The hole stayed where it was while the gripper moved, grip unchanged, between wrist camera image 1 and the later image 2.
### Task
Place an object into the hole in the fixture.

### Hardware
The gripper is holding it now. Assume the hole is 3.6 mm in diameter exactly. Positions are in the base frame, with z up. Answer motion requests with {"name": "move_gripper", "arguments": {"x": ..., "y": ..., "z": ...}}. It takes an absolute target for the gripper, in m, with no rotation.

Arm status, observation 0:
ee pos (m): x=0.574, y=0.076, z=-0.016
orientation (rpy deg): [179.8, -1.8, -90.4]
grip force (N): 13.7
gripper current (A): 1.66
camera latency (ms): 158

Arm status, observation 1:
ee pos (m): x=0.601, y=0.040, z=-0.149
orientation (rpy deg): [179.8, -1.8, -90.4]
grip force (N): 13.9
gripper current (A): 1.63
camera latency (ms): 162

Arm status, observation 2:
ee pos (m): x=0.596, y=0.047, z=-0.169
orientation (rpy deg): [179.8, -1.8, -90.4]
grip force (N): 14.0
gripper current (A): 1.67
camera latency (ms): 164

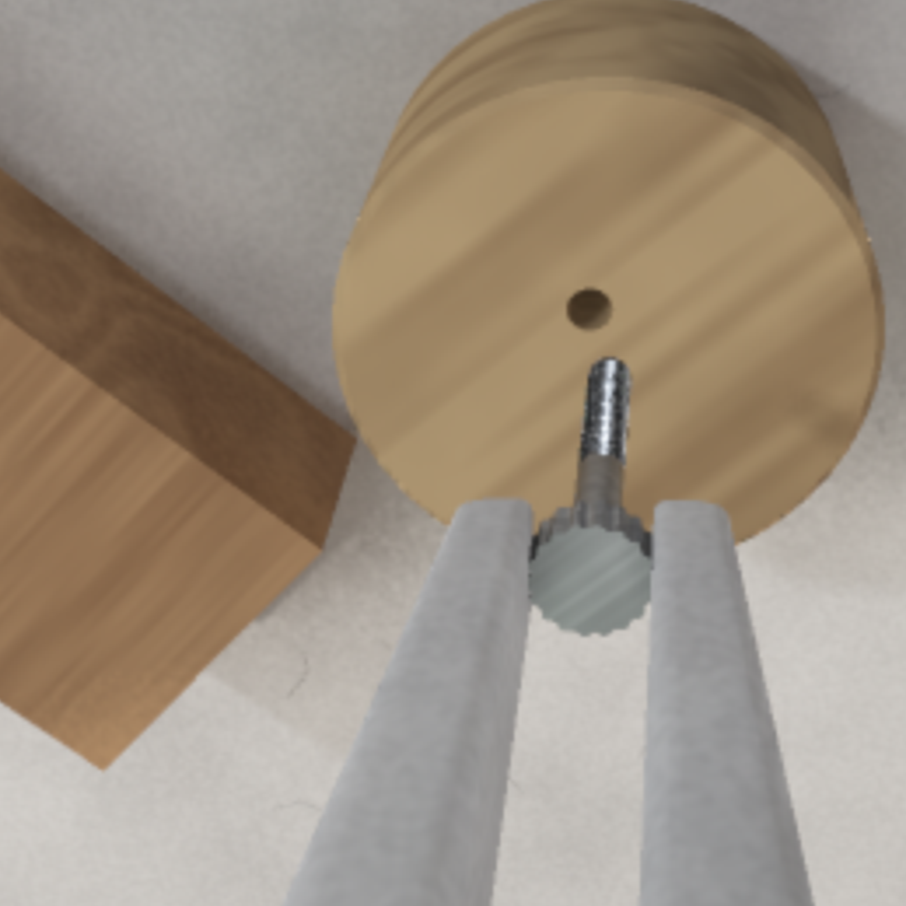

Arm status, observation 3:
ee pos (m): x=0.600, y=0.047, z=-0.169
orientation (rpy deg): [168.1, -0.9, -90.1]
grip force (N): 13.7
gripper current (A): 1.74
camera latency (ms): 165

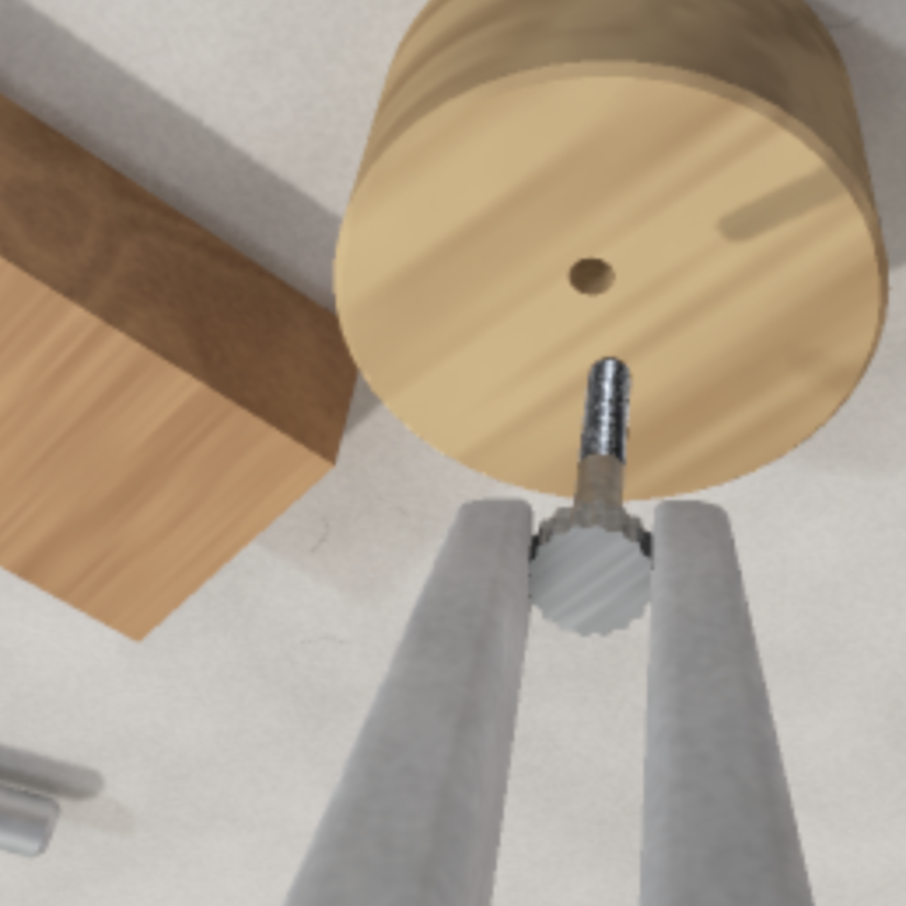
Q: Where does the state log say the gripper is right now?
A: x=0.600, y=0.047, z=-0.169
